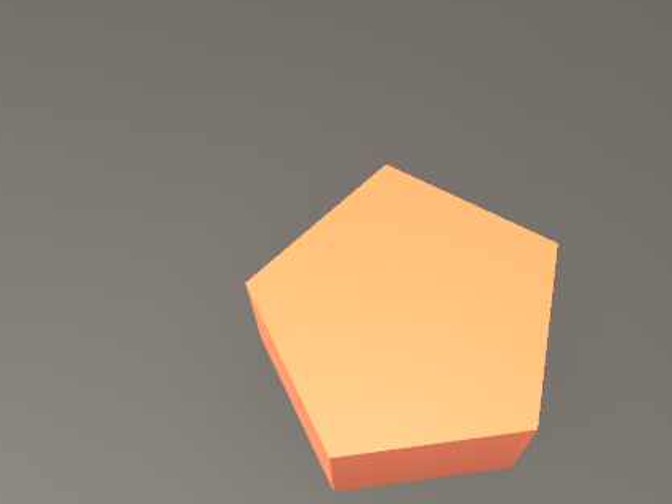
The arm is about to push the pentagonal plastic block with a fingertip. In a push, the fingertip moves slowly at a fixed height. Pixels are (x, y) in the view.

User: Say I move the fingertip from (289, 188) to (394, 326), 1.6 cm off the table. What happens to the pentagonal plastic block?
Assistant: It slides along with almost no turn.
